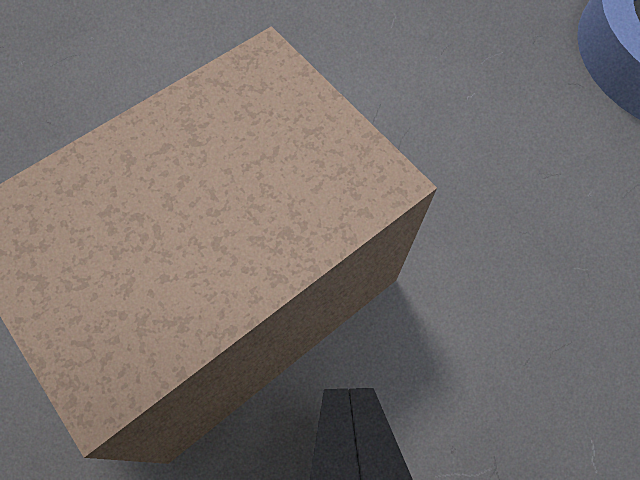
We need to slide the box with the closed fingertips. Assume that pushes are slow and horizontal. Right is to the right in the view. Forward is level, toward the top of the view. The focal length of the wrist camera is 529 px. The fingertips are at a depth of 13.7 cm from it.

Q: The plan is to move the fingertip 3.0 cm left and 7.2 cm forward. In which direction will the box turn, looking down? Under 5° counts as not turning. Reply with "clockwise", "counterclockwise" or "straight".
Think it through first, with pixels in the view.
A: The push goes from [348, 403] to [248, 164].
In the view, it goes mostly up.
The center of mass is at [217, 255]. Projected to the push's height, it's at [207, 231].
The push's line passes right of the center of mass.
Pushing up, right of the center of mass, turns it counterclockwise.
Answer: counterclockwise
